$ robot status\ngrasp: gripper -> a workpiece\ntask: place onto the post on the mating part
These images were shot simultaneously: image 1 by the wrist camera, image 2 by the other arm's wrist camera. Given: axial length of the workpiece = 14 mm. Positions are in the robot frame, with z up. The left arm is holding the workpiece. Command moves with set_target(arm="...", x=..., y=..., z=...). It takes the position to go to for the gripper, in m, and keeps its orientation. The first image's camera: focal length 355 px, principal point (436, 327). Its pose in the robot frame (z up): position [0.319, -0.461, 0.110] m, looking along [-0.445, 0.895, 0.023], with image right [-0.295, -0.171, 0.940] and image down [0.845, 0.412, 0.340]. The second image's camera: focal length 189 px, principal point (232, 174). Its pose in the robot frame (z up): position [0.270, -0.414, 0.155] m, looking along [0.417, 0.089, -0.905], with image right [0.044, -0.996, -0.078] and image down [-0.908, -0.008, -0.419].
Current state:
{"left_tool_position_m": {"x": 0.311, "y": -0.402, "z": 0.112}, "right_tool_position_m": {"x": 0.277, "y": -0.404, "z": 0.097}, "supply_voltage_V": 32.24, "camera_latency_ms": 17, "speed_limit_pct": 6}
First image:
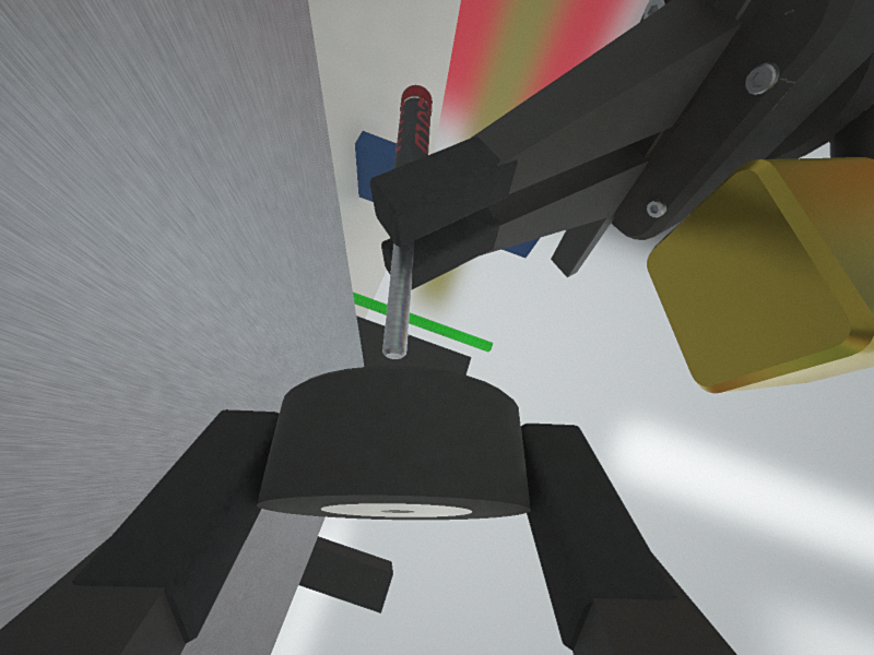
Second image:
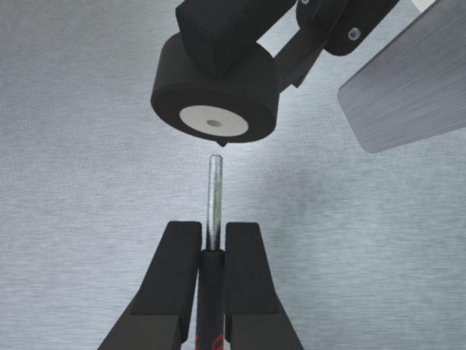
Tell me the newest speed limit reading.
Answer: 6%
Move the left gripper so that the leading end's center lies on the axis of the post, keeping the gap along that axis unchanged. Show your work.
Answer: Now at {"x": 0.311, "y": -0.402, "z": 0.112}
Move by {"x": 0.001, "y": 0.000, "z": -0.002}
x: 0.311 + 0.001 = 0.312
y: -0.402 + 0.000 = -0.402
z: 0.112 - 0.002 = 0.110
Final answer: set_target(arm="left", x=0.312, y=-0.402, z=0.110)
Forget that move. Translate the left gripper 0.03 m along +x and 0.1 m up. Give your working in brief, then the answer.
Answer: Now at {"x": 0.311, "y": -0.402, "z": 0.112}
Move by {"x": 0.030, "y": 0.000, "z": 0.100}
x: 0.311 + 0.030 = 0.341
y: -0.402 + 0.000 = -0.402
z: 0.112 + 0.100 = 0.212
Final answer: set_target(arm="left", x=0.341, y=-0.402, z=0.212)
